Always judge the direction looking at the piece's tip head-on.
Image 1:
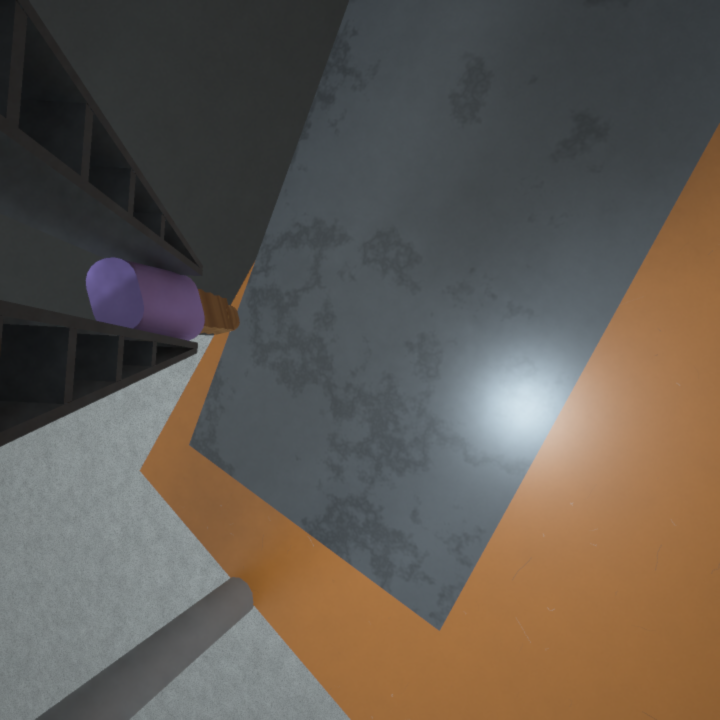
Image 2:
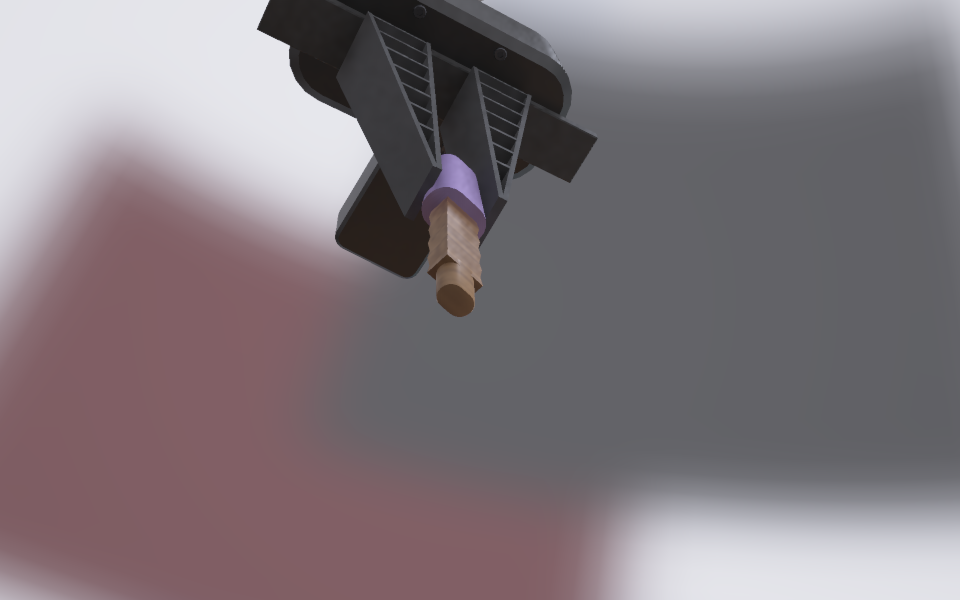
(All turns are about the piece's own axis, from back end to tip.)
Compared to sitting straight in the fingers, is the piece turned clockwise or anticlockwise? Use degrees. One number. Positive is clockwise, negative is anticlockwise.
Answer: 17
